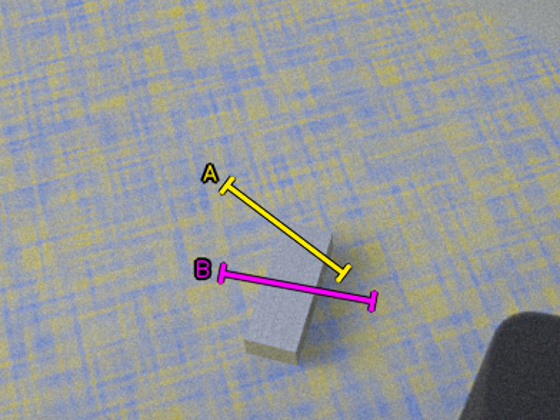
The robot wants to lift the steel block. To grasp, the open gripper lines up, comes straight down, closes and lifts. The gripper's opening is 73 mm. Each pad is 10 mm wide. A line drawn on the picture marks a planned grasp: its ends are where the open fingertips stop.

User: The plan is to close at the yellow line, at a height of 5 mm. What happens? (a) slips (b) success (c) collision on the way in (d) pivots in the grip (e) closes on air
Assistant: a
